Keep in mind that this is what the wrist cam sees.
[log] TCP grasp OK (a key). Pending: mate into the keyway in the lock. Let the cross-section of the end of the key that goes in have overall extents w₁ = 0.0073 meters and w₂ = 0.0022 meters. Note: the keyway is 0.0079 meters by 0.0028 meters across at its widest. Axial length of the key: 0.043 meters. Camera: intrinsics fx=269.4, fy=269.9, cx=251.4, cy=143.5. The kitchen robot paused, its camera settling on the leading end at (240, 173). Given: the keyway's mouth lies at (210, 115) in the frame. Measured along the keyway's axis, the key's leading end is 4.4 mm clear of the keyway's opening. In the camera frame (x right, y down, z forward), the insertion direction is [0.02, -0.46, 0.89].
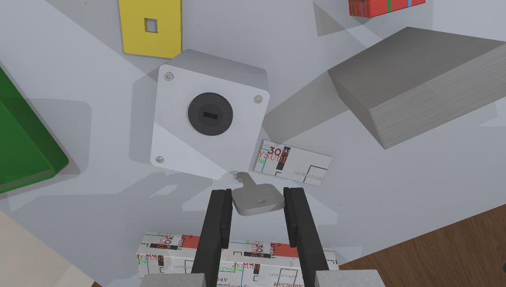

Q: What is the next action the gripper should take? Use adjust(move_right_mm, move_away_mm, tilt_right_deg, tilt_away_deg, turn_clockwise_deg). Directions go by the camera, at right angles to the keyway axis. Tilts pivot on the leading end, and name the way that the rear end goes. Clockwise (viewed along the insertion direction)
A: adjust(-23.4, -29.2, -14, 16, 16)
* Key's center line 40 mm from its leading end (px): (262, 206)
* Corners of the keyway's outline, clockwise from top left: (203, 111), (217, 115), (216, 119), (202, 116)
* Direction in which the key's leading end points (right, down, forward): [-0.28, -0.25, 0.93]
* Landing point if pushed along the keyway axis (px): (240, 169)
